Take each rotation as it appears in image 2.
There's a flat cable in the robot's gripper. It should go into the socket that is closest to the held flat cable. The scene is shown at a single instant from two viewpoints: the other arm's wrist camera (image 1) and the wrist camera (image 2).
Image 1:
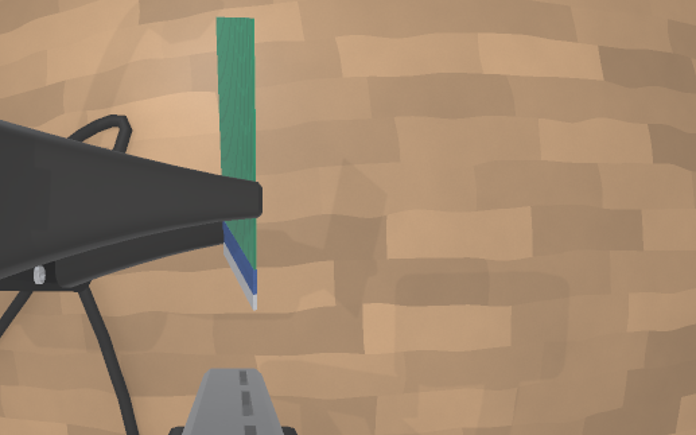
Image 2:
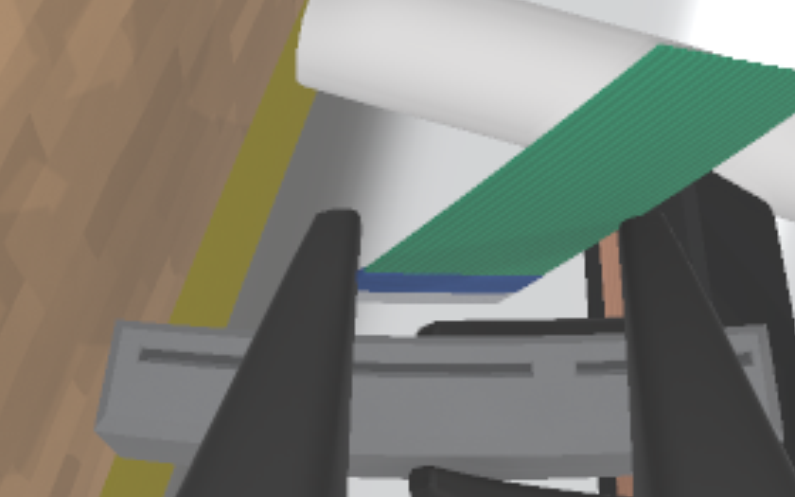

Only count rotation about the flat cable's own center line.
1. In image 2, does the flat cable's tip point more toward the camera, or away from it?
Away
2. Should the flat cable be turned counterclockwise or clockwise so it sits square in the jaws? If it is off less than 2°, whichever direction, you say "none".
Clockwise
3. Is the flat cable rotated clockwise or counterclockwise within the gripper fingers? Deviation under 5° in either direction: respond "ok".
Counterclockwise
